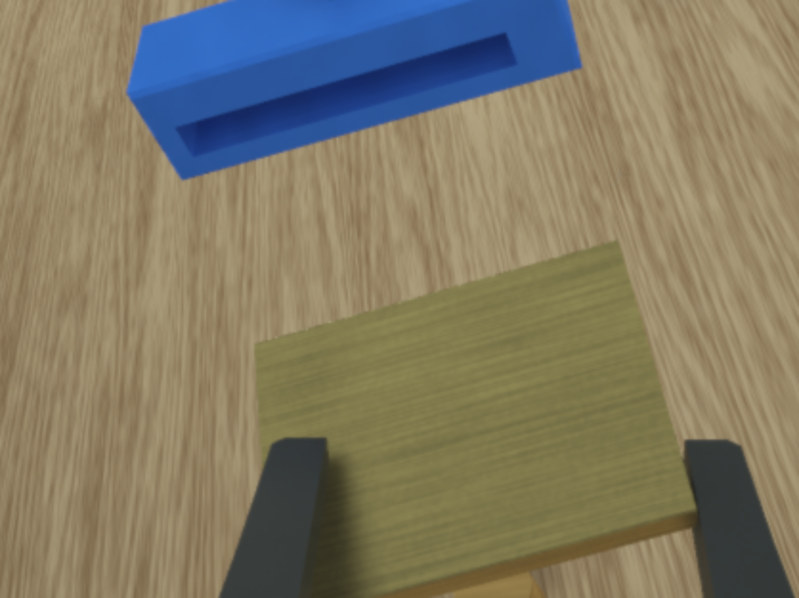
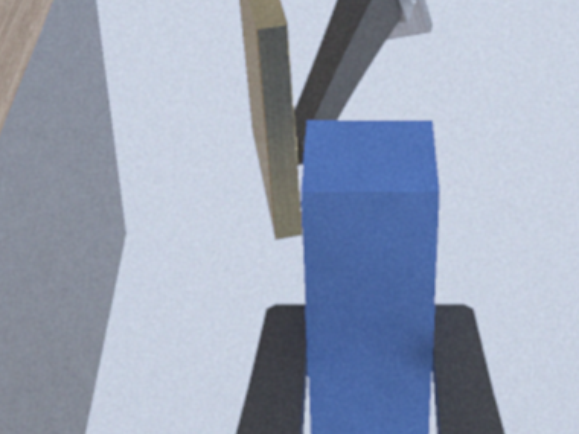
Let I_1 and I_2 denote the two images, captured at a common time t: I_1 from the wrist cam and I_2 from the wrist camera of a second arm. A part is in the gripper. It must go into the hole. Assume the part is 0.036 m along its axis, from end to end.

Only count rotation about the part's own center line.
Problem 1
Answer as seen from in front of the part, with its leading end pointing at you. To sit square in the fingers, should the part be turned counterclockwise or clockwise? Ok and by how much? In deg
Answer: Counterclockwise, 13°

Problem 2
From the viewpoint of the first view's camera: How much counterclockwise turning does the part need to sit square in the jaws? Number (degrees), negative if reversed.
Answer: -13
